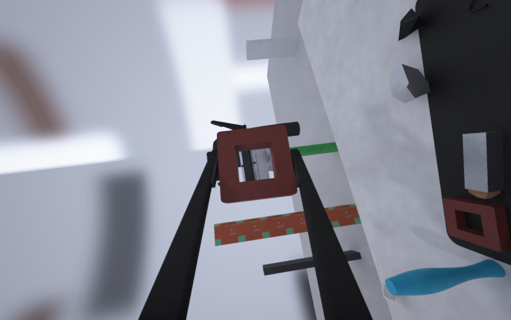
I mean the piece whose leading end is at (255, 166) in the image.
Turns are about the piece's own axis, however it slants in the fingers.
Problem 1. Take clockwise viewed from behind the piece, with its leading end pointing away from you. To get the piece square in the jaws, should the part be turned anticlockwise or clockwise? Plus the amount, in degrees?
7° clockwise
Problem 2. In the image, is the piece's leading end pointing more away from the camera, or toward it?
Away
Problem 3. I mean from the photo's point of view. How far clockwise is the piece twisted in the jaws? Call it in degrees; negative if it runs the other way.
-7
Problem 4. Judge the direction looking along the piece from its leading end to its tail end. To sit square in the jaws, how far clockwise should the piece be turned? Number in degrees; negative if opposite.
-7
